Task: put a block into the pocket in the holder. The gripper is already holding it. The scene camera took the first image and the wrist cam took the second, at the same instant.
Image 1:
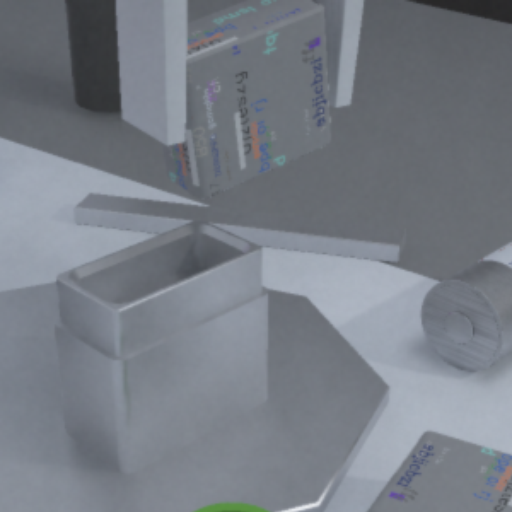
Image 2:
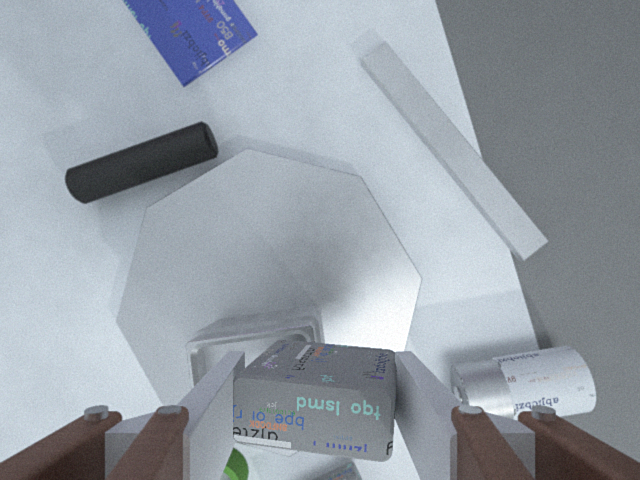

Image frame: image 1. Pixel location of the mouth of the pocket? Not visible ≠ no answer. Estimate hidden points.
[161, 261]
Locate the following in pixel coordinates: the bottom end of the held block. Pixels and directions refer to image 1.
[249, 159]
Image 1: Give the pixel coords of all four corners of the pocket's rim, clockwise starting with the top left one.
[69, 275], [198, 224], [248, 247], [118, 302]
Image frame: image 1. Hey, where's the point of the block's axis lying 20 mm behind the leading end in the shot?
[242, 97]
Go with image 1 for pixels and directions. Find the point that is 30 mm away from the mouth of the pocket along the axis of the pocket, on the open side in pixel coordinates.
[156, 162]
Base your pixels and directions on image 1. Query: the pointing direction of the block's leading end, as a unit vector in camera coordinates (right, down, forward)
[0.12, 0.74, 0.66]
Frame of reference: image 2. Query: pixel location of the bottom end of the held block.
[333, 370]
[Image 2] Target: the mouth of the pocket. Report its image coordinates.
[252, 366]
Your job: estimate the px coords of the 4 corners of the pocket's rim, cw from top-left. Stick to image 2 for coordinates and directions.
[193, 348], [305, 333], [312, 384], [200, 400]
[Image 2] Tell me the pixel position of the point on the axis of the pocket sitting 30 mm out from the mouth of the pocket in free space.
[237, 387]
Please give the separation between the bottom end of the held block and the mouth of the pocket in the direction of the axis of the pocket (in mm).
21
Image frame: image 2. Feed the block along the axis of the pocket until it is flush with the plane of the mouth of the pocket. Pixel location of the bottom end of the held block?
[333, 357]
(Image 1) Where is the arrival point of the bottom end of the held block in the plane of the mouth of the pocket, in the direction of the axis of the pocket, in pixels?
[249, 226]
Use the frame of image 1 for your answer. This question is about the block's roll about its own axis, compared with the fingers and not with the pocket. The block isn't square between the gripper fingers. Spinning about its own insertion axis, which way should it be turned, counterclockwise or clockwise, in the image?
counterclockwise
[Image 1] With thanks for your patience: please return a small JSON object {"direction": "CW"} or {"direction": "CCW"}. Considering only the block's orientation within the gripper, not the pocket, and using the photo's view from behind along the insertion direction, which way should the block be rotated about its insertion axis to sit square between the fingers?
{"direction": "CCW"}
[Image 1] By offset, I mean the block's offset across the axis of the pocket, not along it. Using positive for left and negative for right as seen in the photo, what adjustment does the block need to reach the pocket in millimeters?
+26 mm
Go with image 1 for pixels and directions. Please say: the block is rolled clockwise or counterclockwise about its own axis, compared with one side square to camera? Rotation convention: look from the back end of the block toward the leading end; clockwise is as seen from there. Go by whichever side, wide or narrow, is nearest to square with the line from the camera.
counterclockwise
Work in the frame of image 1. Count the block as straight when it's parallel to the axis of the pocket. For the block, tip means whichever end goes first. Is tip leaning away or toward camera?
away
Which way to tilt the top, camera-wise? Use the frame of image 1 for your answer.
Away from the camera.
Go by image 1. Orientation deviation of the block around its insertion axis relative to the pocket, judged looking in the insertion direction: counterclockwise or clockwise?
clockwise
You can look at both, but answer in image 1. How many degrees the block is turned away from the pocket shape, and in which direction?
10.4° clockwise
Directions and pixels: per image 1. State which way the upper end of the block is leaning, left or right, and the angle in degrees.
Left, 6.0 degrees
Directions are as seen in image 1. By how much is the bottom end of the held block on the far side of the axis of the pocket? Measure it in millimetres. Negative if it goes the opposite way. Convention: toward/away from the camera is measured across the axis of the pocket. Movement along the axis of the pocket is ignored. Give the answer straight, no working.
+22
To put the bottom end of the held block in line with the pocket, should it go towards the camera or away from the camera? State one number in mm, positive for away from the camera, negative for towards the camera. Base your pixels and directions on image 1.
-22
